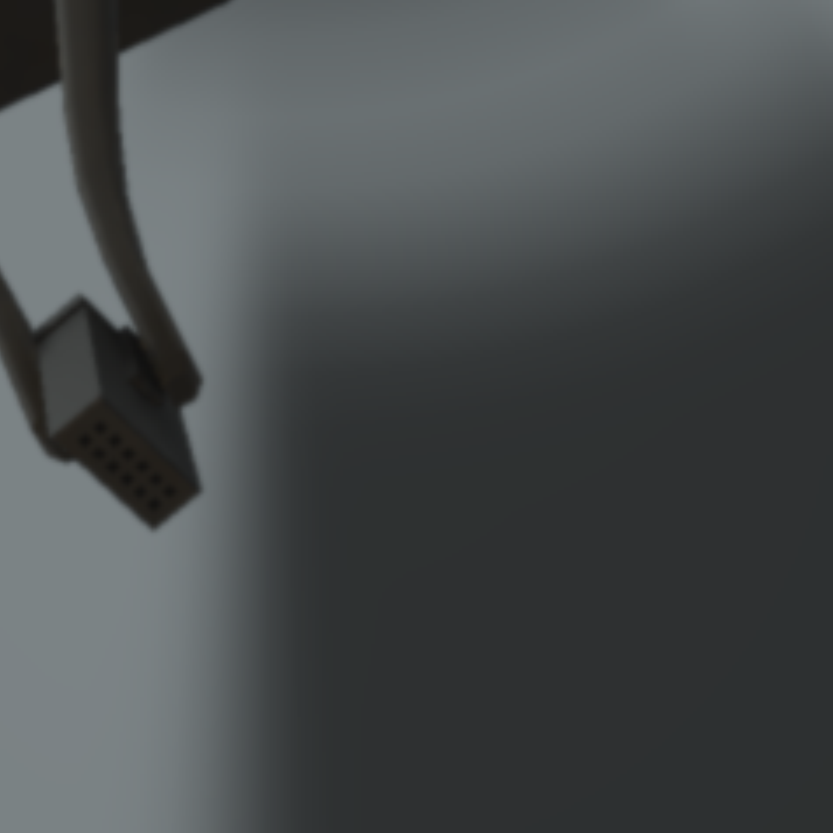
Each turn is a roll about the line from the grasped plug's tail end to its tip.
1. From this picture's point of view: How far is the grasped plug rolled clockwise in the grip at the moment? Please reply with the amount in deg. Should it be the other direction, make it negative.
-17

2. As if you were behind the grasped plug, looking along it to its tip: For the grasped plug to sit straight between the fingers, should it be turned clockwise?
no
